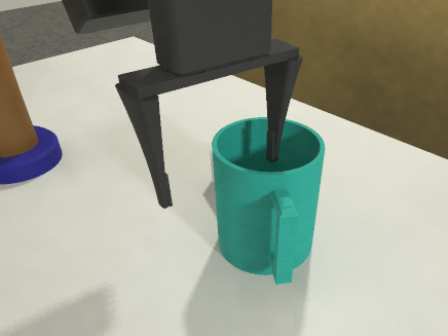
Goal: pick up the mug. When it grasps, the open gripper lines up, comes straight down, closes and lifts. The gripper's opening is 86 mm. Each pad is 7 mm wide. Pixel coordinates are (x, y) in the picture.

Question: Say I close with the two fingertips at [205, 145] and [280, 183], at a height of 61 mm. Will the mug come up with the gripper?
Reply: Yes.
